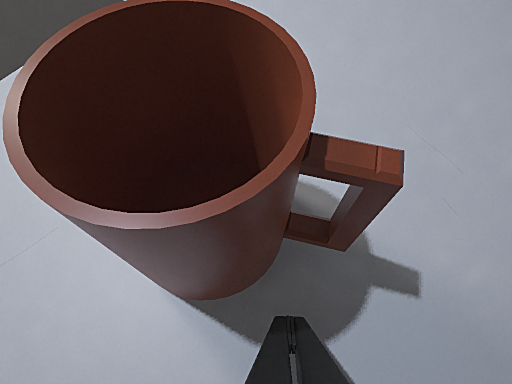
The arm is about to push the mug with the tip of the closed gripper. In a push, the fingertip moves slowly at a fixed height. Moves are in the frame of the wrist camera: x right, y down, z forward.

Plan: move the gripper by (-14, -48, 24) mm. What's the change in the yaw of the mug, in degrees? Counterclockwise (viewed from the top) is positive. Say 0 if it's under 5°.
22

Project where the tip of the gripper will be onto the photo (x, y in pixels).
(254, 204)

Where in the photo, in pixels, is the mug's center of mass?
(211, 188)

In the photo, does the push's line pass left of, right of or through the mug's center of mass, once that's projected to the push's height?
Right of it
